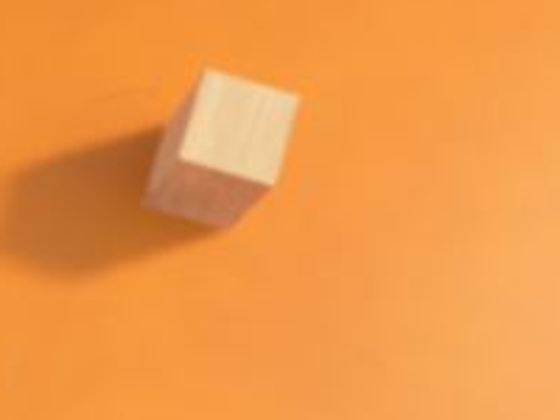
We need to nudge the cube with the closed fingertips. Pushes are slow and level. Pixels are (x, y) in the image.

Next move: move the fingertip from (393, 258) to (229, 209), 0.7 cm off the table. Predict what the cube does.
It slides, and turns clockwise by about 30° (seen from above).
